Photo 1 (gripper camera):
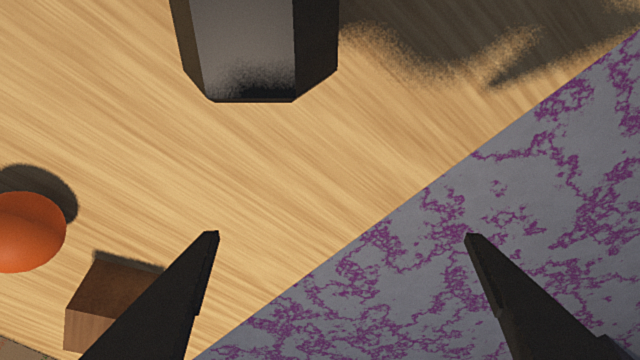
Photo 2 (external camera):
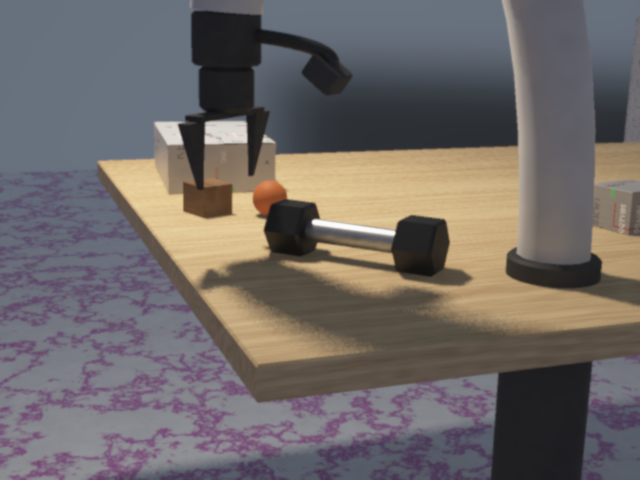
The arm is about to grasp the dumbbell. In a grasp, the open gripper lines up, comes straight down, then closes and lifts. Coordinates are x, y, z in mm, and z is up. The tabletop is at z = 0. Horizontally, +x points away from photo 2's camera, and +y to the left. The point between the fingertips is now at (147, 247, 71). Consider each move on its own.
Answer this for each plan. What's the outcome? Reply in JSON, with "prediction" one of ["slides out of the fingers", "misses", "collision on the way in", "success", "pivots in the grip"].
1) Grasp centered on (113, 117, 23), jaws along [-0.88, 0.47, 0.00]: {"prediction": "success"}
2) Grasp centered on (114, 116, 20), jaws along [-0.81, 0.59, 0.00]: {"prediction": "success"}
